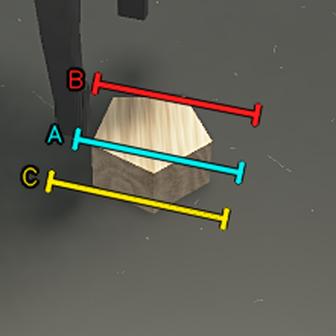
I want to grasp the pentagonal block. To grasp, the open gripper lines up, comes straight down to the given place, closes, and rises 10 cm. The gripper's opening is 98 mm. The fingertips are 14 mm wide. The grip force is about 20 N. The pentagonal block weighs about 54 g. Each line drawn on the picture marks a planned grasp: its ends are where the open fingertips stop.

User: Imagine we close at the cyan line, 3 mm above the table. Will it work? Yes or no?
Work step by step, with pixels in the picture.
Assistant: Open fingertips: (76, 139) and (240, 172)
Way in: clear.
The fingers overlap it by 28 mm from their tips.
Width at the pads: 60 mm
Once gripped, the pads press on it about 20° from head-on.
Weight: about 54 g
Center of mass: (150, 150), 10 mm horizontally from the middle of where it's gripped
The pads can hold that.
Answer: Yes
